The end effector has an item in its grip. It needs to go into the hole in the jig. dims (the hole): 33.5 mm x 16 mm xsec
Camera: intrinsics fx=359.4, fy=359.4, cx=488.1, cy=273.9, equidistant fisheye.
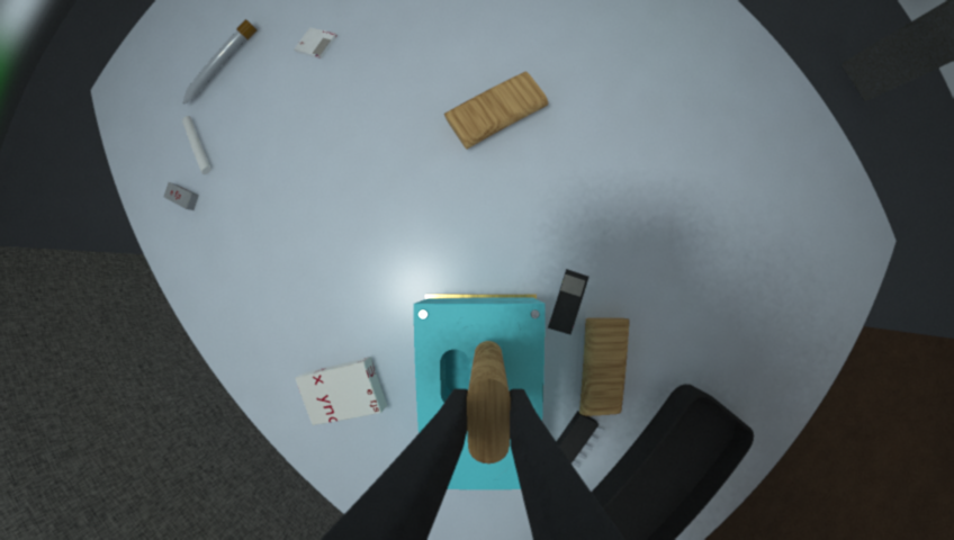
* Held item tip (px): [488, 370]
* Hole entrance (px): [454, 379]
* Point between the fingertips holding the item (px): [488, 407]
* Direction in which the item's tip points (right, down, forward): [0.00, 0.00, 1.00]
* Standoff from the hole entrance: 0.82 cm
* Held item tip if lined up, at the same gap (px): [453, 384]
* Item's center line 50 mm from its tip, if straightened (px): [488, 405]
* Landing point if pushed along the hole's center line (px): [488, 366]

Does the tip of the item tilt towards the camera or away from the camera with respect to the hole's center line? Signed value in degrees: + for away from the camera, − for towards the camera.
0

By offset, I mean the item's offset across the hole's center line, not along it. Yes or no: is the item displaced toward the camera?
Yes

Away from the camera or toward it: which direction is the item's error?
Toward the camera.

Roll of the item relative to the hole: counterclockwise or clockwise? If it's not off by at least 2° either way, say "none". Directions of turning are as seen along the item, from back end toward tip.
none
